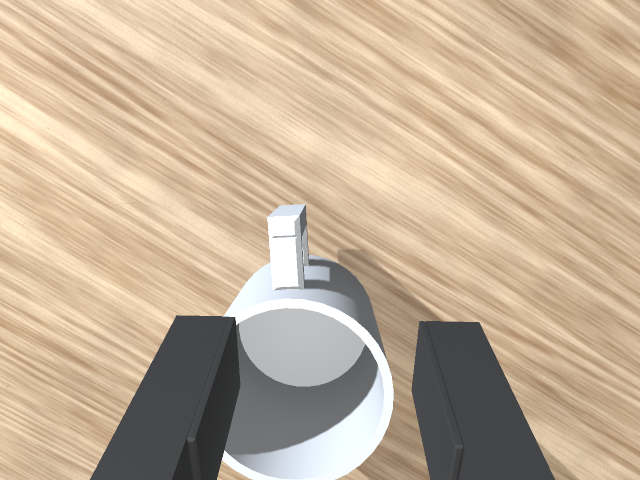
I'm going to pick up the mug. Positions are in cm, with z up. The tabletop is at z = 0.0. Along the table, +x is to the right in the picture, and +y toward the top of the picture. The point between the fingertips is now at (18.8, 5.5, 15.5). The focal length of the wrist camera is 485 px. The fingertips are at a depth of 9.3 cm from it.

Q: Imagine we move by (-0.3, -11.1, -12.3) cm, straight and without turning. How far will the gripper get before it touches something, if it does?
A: About 10.2 cm

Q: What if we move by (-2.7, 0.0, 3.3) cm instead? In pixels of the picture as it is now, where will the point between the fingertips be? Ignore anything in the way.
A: (108, 455)

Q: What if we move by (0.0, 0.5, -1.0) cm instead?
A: (326, 310)
